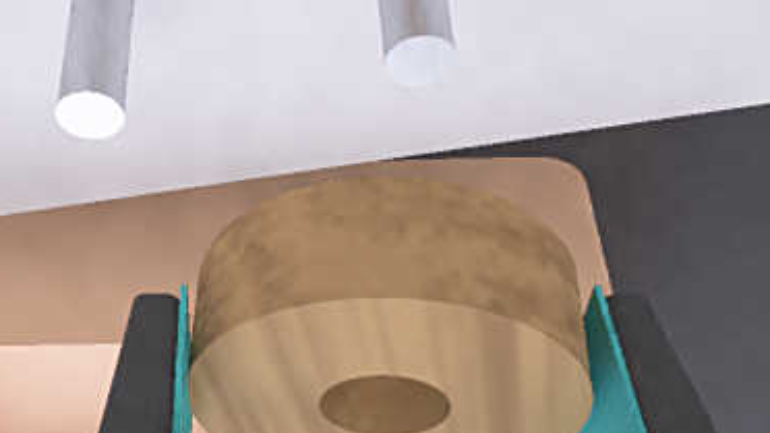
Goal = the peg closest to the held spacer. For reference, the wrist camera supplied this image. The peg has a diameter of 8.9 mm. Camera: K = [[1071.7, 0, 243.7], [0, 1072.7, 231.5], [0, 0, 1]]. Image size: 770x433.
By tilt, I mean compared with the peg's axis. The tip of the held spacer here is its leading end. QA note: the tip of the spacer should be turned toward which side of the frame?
Left

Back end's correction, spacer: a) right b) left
a

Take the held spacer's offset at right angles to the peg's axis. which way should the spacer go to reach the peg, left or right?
right

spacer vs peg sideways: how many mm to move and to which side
7.0 mm, right

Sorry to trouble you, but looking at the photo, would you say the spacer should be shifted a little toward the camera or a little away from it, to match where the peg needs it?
away

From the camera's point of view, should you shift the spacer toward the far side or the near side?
The far side
